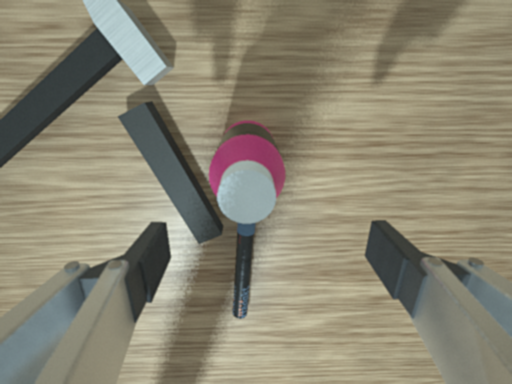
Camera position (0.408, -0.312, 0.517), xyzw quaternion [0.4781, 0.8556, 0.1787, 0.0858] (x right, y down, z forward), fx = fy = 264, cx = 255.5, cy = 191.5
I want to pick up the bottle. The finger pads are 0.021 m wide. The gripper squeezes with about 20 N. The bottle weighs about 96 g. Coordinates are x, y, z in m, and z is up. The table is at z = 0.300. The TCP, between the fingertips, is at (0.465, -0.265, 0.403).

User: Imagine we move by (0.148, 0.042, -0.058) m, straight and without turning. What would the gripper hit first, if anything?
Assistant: Nothing

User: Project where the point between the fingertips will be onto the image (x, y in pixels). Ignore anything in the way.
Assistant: (215, 342)

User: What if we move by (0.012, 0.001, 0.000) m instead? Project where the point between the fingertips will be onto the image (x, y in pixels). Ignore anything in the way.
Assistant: (259, 257)

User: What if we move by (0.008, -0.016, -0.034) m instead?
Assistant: (236, 206)

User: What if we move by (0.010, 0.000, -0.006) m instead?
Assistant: (258, 246)
